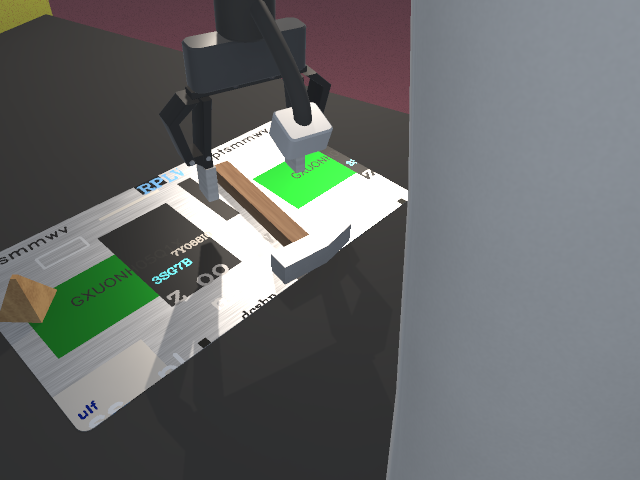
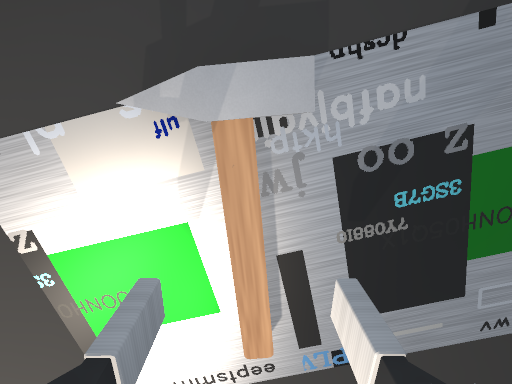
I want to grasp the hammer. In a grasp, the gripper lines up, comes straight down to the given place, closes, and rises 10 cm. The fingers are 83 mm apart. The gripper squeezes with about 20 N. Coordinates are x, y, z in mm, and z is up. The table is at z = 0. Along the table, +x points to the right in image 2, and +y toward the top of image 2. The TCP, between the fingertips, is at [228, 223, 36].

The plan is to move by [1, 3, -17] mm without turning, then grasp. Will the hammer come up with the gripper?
No

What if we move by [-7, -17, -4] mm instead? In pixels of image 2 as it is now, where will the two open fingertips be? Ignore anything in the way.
[155, 319] and [313, 318]

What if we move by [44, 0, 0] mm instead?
[253, 296] and [419, 296]
